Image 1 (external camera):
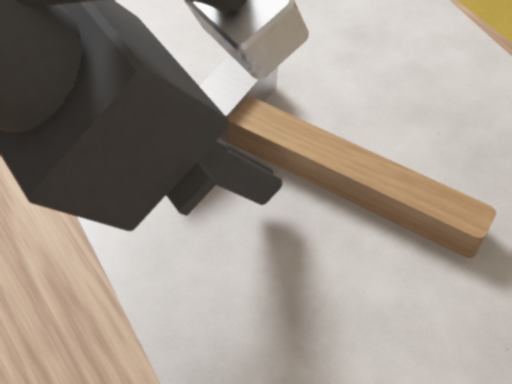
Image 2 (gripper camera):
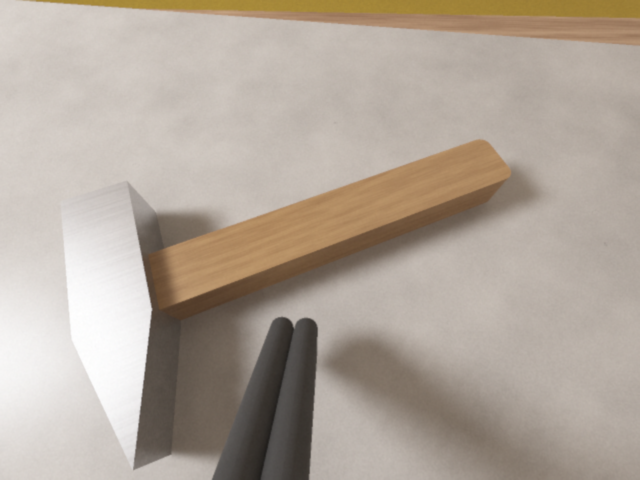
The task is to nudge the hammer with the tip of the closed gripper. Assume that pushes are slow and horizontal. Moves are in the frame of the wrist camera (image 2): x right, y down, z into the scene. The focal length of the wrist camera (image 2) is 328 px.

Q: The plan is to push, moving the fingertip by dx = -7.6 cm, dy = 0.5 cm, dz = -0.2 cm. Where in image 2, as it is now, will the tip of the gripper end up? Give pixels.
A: [66, 356]

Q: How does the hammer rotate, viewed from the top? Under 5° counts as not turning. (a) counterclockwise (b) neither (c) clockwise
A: c

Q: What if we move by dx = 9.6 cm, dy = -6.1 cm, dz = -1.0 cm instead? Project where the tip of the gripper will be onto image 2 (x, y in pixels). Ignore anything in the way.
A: [601, 153]

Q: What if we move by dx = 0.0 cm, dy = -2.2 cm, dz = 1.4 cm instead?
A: [297, 271]
